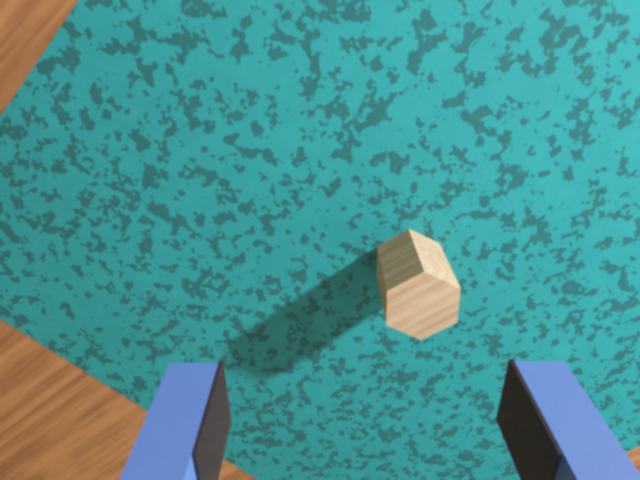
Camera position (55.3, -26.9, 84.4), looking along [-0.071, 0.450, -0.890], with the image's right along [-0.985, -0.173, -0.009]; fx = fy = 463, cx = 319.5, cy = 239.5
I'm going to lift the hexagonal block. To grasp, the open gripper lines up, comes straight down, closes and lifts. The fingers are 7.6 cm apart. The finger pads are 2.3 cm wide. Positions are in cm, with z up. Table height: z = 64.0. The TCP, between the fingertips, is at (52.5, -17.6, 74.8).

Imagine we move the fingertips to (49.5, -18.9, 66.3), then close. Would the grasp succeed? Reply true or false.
false
